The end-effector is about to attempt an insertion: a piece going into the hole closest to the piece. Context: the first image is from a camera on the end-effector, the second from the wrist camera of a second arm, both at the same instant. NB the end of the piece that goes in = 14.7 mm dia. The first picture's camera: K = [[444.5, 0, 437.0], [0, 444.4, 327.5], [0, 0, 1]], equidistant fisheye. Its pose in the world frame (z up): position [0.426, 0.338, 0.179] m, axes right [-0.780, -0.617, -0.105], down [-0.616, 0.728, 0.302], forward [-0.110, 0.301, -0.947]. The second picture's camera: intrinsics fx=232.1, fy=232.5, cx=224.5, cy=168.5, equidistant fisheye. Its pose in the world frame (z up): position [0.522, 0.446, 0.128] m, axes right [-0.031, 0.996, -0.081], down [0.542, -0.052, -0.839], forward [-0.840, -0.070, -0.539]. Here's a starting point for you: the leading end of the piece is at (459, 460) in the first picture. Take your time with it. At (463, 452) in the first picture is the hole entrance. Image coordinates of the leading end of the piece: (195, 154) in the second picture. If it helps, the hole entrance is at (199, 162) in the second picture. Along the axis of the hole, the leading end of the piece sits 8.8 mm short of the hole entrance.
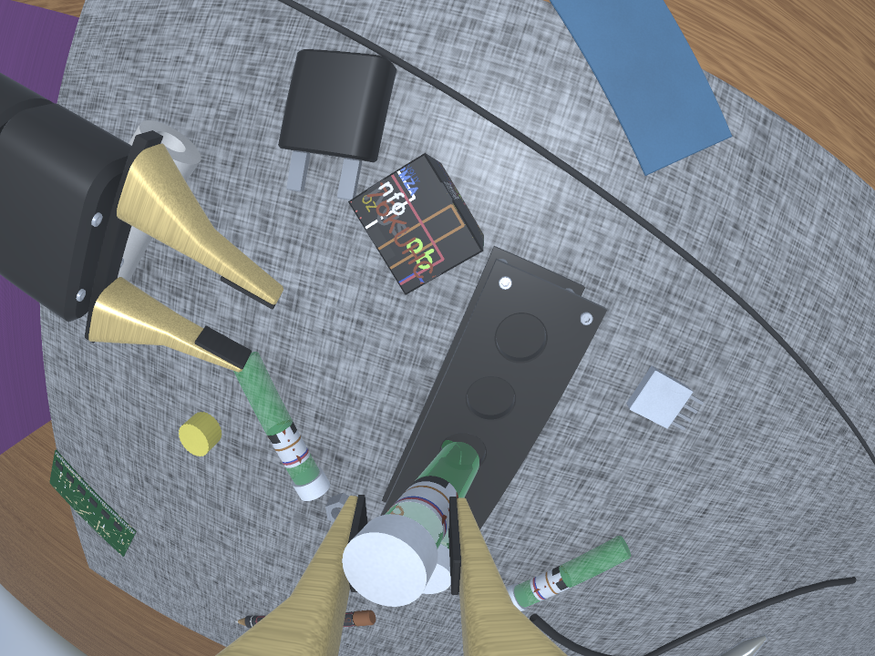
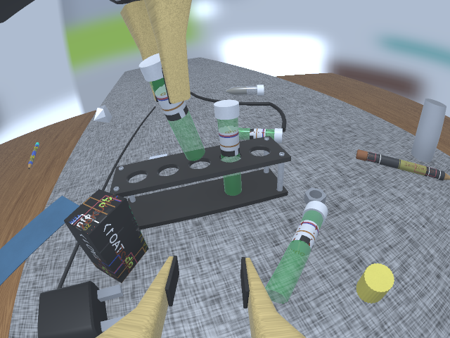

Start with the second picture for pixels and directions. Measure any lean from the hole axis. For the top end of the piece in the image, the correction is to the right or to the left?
right

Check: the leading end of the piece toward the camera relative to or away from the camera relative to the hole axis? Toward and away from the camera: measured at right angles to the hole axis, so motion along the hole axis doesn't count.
toward

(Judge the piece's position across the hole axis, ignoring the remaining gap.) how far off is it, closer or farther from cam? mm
closer, 2 mm

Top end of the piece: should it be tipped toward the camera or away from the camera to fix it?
away

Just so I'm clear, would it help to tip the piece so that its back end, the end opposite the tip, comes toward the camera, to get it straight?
No
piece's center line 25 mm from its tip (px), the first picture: (443, 484)
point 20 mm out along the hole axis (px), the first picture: (459, 485)
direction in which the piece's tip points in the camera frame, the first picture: [0.24, -0.01, 0.97]
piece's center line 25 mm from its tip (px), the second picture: (184, 128)
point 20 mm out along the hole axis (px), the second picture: (195, 139)
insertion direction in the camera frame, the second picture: [0.08, 0.84, 0.54]
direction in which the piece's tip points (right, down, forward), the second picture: [0.23, 0.63, 0.74]
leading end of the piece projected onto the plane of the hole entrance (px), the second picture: (197, 164)
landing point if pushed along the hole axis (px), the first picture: (461, 447)

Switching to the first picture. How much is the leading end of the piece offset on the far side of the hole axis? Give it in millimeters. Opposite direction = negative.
-2

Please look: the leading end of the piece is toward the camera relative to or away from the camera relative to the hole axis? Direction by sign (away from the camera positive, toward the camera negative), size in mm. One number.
-2

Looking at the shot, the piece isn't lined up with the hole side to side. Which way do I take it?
Right

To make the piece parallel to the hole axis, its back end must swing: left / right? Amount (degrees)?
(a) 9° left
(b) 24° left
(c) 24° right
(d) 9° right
d
